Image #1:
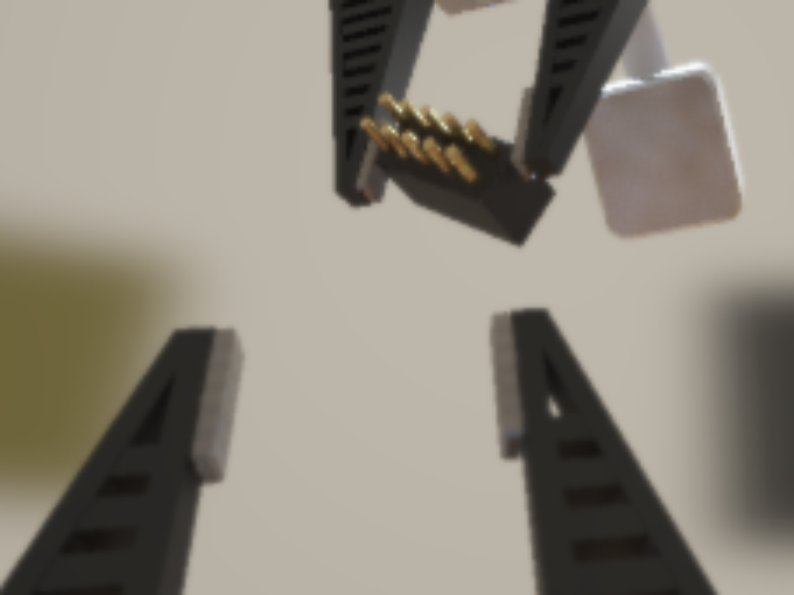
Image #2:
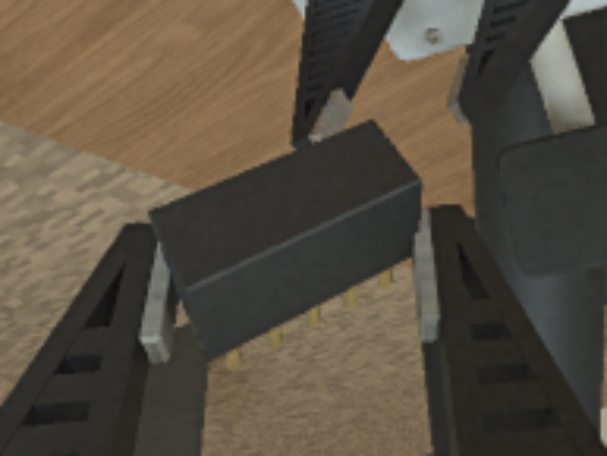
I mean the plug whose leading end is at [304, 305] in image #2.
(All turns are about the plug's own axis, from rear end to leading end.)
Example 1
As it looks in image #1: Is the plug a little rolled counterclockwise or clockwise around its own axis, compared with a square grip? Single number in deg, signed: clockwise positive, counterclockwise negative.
27
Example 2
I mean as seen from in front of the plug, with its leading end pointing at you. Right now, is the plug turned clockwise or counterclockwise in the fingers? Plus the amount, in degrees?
clockwise, 27 degrees
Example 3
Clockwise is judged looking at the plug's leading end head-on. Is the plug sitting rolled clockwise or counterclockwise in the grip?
clockwise
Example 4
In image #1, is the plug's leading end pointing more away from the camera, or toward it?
toward
